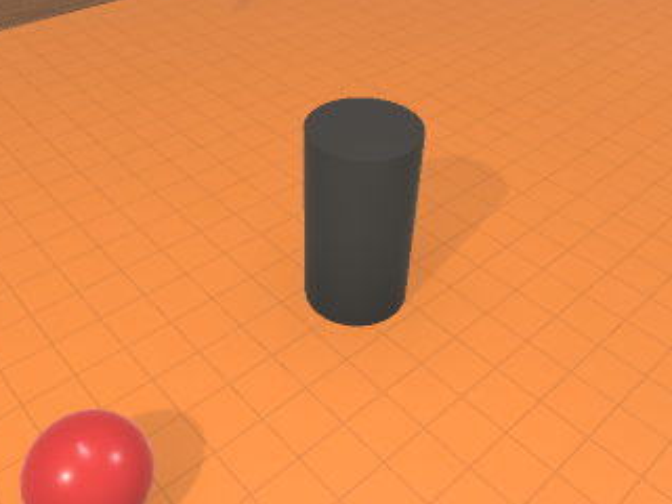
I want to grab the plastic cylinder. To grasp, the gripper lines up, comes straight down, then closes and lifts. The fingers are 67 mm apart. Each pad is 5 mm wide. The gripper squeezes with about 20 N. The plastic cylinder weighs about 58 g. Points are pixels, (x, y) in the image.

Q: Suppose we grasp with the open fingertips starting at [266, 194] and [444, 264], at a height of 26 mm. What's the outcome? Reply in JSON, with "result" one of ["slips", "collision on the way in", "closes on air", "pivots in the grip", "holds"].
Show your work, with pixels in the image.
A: Way in: clear.
The fingers overlap it by 39 mm from their tips.
Width at the pads: 35 mm
Once gripped, the pads press on it head-on.
Weight: about 58 g
Center of mass: [359, 215], 0 mm horizontally from the middle of where it's gripped
The pads can hold that.
Answer: {"result": "holds"}
